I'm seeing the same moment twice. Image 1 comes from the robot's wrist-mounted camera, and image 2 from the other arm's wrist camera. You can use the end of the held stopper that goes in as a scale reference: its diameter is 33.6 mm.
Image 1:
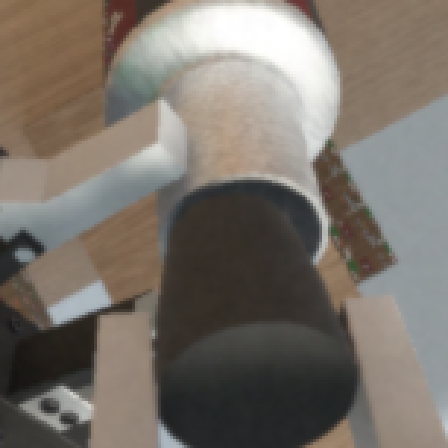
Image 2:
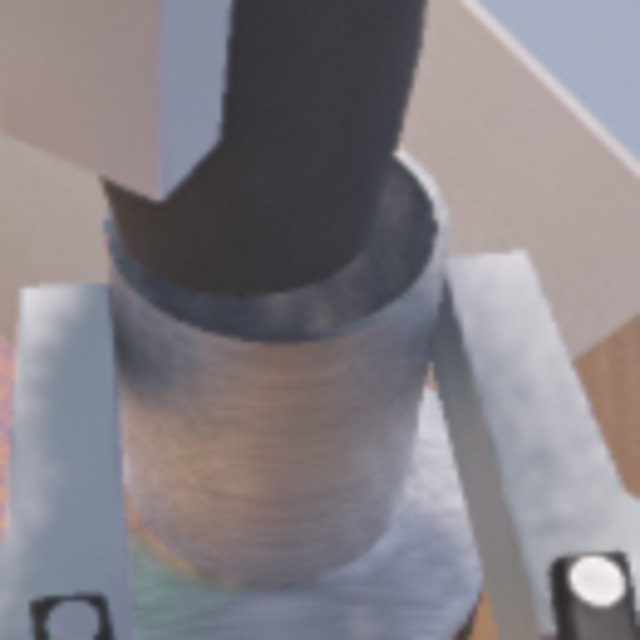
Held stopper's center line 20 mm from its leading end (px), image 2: (239, 40)
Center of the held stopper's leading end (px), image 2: (248, 207)
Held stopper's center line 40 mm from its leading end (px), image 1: (256, 390)

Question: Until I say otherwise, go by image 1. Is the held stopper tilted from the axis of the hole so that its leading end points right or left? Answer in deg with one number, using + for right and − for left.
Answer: -1

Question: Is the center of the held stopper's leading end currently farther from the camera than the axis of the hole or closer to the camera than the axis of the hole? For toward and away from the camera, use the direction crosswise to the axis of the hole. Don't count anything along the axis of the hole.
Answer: Closer
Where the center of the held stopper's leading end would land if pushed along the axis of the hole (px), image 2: (247, 230)
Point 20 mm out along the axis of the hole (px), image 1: (254, 310)
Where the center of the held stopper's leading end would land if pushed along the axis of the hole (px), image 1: (228, 238)
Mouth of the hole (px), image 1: (243, 243)
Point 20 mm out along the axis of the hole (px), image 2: (282, 62)
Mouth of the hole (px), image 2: (276, 217)
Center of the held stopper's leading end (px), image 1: (230, 248)
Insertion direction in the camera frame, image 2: [0.02, 0.69, 0.73]

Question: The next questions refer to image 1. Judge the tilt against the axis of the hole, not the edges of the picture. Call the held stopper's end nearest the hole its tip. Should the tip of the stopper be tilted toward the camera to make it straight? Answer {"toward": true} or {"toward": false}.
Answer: {"toward": true}

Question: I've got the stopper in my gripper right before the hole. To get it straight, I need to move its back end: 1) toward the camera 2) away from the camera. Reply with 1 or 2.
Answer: 2

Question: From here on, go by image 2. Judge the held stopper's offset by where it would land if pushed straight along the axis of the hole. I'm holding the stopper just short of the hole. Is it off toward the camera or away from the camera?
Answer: It's off toward the camera.

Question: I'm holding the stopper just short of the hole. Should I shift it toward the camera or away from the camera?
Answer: I should shift it away from the camera.
